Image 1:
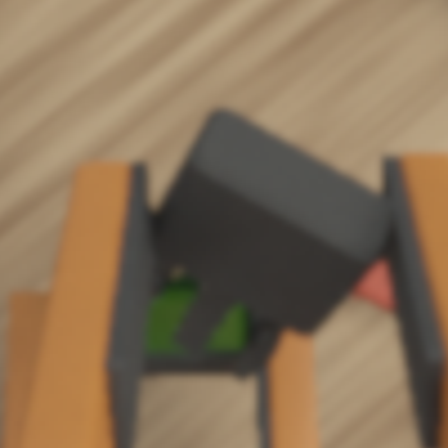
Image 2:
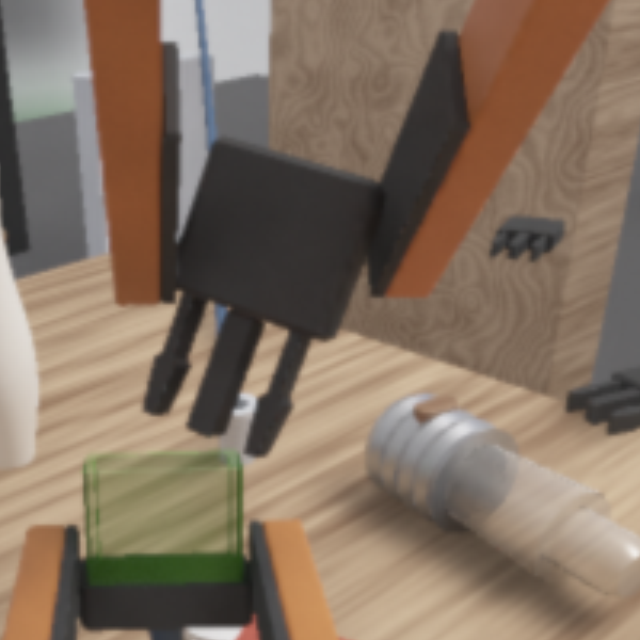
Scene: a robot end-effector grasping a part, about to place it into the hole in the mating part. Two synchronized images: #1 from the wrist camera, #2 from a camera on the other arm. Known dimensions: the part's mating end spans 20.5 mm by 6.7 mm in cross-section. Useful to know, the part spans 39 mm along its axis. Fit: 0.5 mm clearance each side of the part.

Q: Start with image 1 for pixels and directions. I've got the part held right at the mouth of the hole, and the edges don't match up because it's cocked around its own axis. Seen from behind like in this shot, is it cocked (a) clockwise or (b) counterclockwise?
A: a

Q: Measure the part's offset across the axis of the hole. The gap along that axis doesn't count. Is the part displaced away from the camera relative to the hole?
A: No

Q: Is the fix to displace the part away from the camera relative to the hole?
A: Yes

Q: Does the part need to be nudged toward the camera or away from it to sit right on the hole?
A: Away from it

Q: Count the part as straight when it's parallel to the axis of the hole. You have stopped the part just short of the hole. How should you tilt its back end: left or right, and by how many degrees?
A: Left, 21°

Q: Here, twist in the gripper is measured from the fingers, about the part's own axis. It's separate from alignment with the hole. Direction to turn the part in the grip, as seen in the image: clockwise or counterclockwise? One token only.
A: counterclockwise

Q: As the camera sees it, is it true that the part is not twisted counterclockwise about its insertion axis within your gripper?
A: Yes

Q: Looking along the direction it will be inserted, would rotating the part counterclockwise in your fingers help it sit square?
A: Yes

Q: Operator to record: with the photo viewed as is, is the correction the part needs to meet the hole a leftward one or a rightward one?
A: Leftward

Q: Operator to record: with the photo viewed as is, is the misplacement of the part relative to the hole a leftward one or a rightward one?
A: Rightward

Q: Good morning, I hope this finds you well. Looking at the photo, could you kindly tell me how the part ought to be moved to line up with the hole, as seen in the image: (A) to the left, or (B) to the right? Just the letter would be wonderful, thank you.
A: A
